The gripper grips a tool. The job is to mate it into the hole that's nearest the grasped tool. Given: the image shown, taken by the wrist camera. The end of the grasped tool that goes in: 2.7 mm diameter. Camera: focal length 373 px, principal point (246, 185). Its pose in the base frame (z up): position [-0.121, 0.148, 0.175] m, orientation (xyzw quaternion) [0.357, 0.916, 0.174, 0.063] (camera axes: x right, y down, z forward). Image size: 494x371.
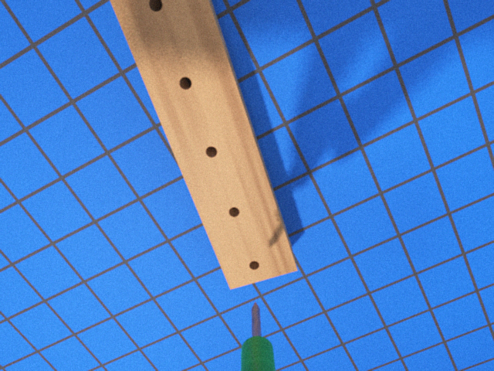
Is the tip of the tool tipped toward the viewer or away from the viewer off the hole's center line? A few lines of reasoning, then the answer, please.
Tip at (255, 302)
20 mm back along its center line: (256, 343)
If it were straight, that would be at (257, 351)
The difference has a component of 7.9 px toward the viewer
At about 2.91 px/mm, that's 7.9 / 2.91 = 2.7 mm
Its tail end leans asin(2.7 / 20) = 8° that way, so its tip points away from the viewer
Answer: Away

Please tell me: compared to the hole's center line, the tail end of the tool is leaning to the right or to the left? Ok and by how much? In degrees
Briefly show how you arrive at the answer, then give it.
Tip at (255, 302)
20 mm back along its center line: (256, 343)
If it were straight, that would be at (257, 351)
The difference has a component of 0.2 px to the left
At about 3.75 px/mm, that's 0.2 / 3.75 = 0.1 mm
Its tail end leans asin(0.1 / 20) = 0° that way
Answer: 0°

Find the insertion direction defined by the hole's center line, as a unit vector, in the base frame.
[0.00, 0.00, -1.00]

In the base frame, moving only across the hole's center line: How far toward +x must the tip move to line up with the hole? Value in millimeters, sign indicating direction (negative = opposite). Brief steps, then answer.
Move to the right ≈ 0.2 mm, along [-0.77, 0.64, 0.00]
Move away from the viewer ≈ -0.4 mm, along [0.64, 0.77, 0.00]
x: 0.2 × -0.77 + -0.4 × 0.64 = -0.4 mm
Answer: -0.4

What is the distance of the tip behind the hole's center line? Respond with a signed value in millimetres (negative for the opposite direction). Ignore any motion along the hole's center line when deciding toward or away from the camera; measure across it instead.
+0.4

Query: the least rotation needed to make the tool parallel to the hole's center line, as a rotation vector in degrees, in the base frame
[-6, 5, 0]

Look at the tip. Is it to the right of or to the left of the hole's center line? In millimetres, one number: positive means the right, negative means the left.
-0.2

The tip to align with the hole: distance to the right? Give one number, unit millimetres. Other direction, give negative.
+0.2

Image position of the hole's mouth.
(254, 265)

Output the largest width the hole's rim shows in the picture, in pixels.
10 px

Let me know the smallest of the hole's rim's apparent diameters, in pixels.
9 px

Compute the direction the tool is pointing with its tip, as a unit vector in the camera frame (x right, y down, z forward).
[0.00, -0.23, 0.97]

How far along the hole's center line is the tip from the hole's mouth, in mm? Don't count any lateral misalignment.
20.2 mm

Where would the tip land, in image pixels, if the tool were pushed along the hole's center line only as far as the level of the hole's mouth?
(253, 266)

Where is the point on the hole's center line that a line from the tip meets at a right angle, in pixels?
(256, 301)

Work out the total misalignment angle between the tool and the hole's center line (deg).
8°

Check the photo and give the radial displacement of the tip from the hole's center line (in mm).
0.4 mm
